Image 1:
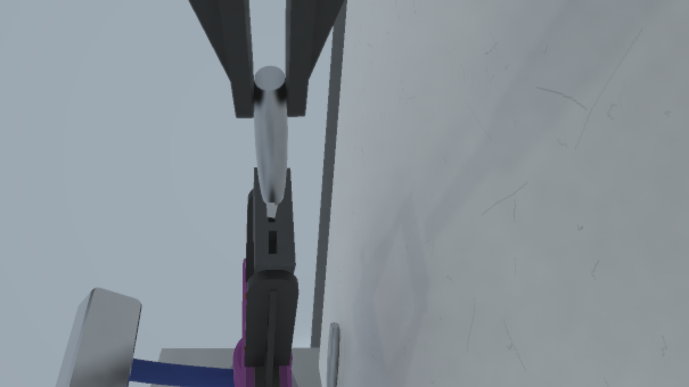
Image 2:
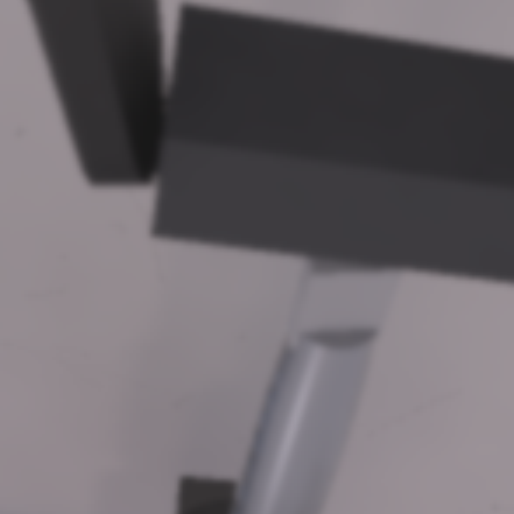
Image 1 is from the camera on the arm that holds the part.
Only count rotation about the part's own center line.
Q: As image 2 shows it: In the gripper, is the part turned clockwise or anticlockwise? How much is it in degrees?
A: anticlockwise, 12°
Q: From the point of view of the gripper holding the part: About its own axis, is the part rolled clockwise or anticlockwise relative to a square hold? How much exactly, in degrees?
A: clockwise, 12°
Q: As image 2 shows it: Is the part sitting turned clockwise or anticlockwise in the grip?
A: anticlockwise
